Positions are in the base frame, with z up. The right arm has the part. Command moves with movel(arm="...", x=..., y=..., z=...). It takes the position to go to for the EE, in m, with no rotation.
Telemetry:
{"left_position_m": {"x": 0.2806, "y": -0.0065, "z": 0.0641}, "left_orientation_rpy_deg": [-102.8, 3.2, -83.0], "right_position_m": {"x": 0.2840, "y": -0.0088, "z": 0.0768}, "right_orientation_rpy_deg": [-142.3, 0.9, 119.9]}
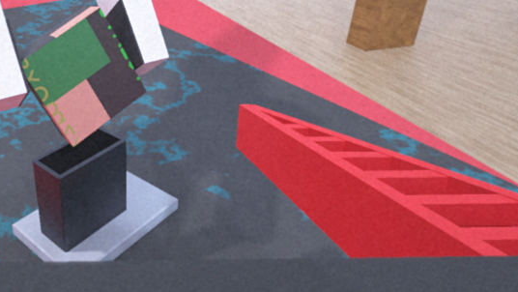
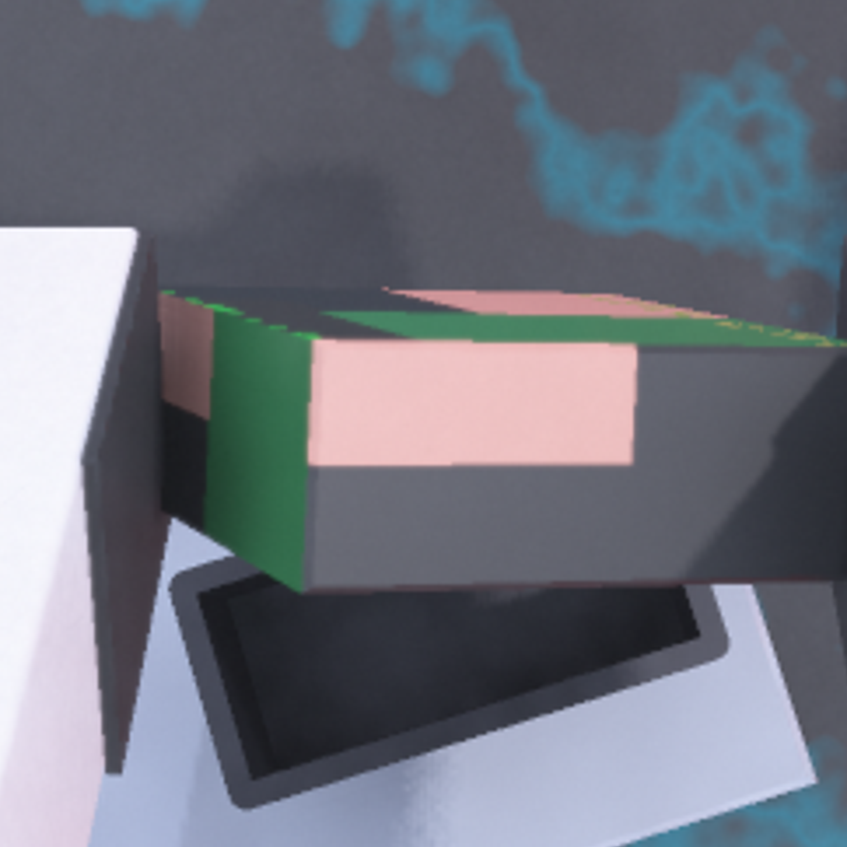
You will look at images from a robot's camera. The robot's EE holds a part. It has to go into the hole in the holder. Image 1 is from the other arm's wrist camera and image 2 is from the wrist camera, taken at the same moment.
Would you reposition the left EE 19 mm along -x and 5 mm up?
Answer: movel(arm="left", x=0.2616, y=-0.0065, z=0.0691)
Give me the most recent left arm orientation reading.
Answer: [-102.8, 3.2, -83.0]
